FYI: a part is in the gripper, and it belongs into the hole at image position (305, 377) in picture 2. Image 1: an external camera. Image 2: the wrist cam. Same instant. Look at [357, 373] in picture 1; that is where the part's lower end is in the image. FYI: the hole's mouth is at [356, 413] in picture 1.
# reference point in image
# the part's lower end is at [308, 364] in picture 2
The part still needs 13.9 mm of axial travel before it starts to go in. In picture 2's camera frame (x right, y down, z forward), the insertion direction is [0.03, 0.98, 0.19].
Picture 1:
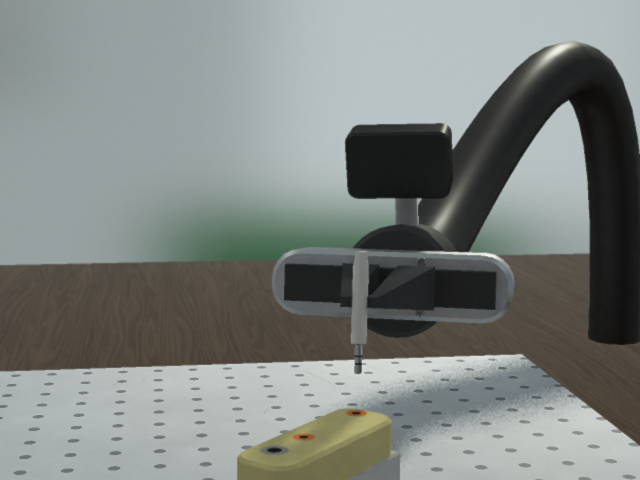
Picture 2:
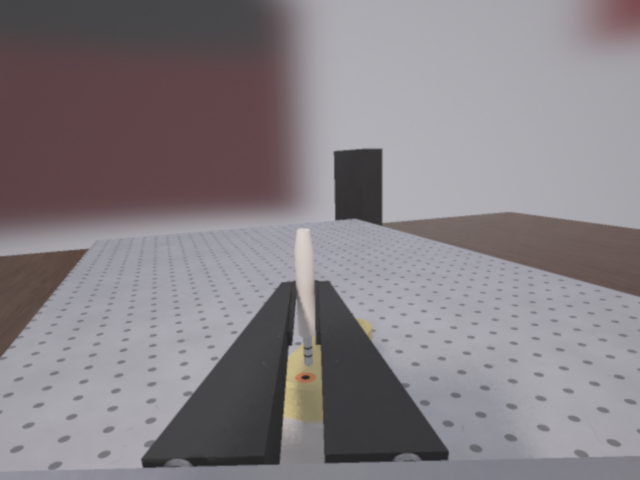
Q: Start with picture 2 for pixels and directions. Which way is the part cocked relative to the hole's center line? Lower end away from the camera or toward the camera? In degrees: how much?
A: away, 7°
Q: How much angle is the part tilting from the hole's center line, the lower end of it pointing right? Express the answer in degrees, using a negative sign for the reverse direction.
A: 0
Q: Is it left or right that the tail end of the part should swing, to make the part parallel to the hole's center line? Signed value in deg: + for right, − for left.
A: 0
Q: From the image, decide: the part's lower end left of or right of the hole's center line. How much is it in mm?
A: right, 1.4 mm
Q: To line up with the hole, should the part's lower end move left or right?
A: left
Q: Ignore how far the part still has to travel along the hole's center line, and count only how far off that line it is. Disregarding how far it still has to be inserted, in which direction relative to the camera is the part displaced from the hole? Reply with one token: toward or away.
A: toward
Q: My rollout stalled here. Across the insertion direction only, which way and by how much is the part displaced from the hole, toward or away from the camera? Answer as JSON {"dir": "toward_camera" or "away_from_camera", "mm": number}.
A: {"dir": "toward_camera", "mm": 15.1}
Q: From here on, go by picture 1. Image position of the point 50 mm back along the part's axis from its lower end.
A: [360, 264]
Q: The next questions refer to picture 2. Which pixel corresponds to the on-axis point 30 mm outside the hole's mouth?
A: [303, 313]
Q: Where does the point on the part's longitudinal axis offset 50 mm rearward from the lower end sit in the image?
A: [303, 245]
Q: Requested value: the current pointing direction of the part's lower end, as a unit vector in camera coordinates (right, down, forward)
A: [0.03, 0.95, 0.30]
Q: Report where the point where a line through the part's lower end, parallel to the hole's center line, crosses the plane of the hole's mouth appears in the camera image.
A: [309, 395]
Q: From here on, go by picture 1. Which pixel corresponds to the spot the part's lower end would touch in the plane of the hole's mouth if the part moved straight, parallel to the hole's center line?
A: [357, 403]
